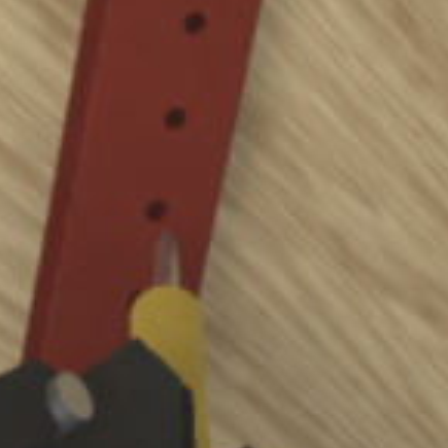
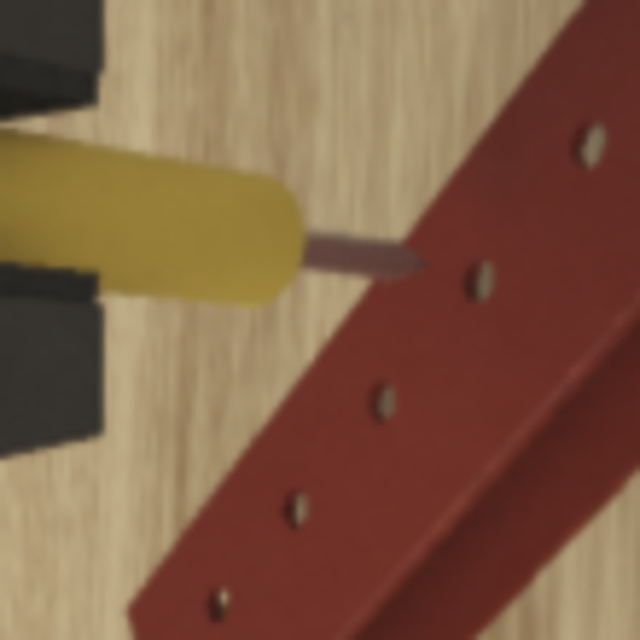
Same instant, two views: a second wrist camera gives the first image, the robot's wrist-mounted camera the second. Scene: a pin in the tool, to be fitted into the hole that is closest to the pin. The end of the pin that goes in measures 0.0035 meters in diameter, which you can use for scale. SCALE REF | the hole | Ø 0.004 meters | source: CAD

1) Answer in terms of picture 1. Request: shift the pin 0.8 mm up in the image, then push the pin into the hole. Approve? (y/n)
No. Tilt the pin's back end 16 degrees right and 7 degrees up in the image, pivoting on its tip. Then make that move, and guide it straight in.
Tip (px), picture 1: (166, 230)
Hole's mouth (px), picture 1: (157, 211)
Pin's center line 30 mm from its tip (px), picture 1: (167, 350)
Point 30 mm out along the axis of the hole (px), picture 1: (214, 294)
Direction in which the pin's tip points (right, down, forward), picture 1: [0.00, -0.36, 0.93]
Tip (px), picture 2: (426, 264)
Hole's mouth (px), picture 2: (477, 280)
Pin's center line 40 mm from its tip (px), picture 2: (84, 217)
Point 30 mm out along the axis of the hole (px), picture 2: (176, 227)
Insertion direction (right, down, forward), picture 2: [0.83, 0.08, 0.55]
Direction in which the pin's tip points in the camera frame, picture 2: [0.63, 0.00, 0.77]
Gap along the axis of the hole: 6.1 mm
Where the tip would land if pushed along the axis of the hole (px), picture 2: (482, 274)
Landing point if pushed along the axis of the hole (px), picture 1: (156, 215)
